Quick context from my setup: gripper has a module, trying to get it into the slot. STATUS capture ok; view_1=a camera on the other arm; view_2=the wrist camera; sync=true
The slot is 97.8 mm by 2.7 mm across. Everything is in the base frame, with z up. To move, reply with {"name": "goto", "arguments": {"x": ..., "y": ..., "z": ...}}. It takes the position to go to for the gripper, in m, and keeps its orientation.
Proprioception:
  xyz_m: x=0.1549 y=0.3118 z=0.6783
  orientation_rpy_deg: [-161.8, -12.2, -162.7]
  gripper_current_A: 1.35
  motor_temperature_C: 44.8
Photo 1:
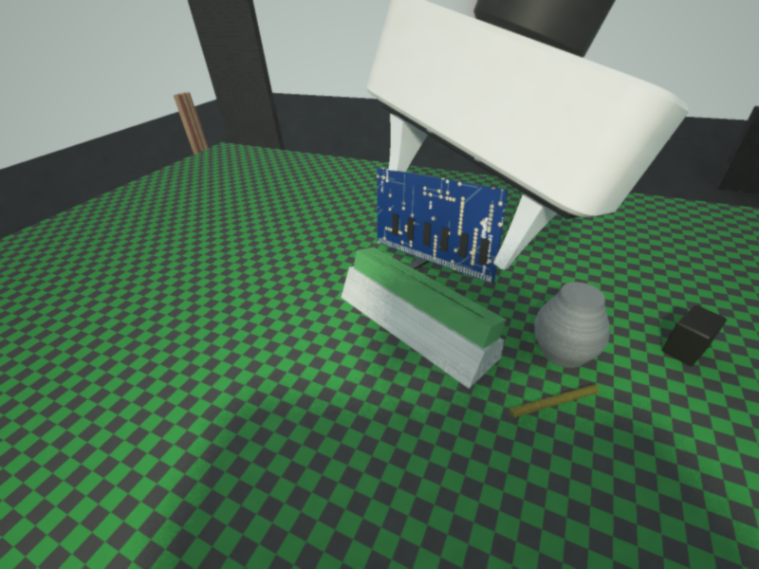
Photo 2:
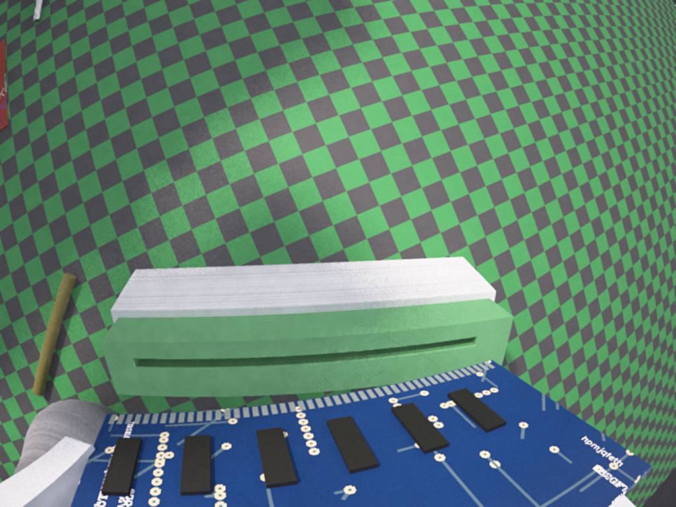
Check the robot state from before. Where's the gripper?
x=0.1549 y=0.3118 z=0.6783

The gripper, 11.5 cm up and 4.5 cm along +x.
{"name": "goto", "arguments": {"x": 0.1999, "y": 0.3118, "z": 0.7933}}
